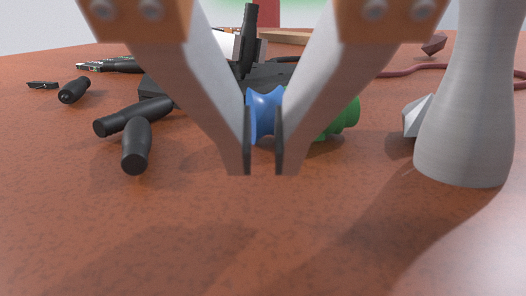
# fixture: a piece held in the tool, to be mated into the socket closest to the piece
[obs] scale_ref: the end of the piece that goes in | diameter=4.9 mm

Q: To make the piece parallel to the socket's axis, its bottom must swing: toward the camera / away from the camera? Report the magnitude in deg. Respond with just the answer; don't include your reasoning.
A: 5 degrees away
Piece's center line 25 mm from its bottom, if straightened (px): x=240, y=48

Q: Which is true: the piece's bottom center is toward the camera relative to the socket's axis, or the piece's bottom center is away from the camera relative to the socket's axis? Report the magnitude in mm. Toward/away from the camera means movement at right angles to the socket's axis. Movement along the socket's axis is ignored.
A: Unclear from this view: somewhere between 7.0 mm toward and 10.0 mm away. A closer look or another angle would help.
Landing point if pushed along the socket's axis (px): x=242, y=79

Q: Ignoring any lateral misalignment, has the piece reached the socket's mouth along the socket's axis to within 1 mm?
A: Yes
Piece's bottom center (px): x=242, y=79
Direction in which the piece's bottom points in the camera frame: [-0.16, 0.94, 0.30]
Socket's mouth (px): x=240, y=80
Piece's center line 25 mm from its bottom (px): x=246, y=48
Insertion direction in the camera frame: [0.02, 0.92, 0.39]
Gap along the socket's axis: 0.4 mm

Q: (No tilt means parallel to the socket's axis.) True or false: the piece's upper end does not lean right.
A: false
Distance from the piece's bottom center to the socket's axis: 3.1 mm
